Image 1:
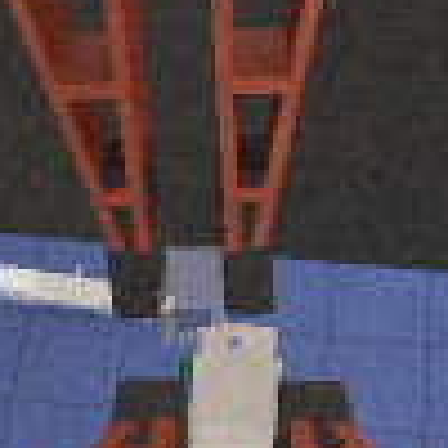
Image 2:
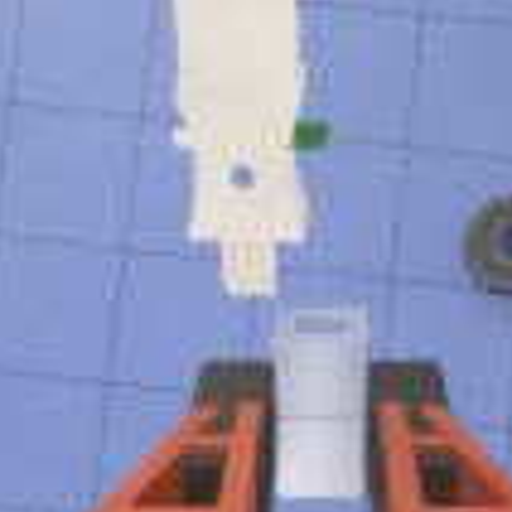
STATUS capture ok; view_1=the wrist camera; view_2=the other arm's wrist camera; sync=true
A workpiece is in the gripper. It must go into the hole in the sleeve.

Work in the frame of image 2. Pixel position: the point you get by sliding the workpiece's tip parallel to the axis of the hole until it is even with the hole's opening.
(253, 324)
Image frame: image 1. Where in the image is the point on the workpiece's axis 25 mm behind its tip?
(235, 374)
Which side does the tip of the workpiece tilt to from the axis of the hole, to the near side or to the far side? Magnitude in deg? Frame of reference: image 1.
12.6° to the far side
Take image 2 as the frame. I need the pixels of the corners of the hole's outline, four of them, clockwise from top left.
(293, 315), (348, 315), (348, 332), (293, 332)
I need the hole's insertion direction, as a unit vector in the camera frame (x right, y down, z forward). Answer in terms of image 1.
[-0.01, -0.53, 0.85]
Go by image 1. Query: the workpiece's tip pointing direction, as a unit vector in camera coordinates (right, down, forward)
[-0.01, -0.33, 0.94]
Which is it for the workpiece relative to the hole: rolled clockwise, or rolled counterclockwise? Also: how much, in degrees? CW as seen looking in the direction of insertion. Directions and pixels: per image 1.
Hard to tell from this view: somewhere between 32.0° clockwise and 4.0° counterclockwise. A closer look or another angle would help.
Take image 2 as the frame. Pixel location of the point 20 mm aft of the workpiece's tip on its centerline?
(244, 147)
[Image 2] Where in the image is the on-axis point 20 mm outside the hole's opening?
(321, 176)
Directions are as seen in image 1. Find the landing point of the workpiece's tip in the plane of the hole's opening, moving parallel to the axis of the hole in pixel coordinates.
(236, 319)
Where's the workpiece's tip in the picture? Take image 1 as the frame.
(236, 333)
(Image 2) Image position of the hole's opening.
(320, 324)
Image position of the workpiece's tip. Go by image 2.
(252, 284)
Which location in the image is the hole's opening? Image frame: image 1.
(192, 321)
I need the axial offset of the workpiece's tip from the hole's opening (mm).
5.7
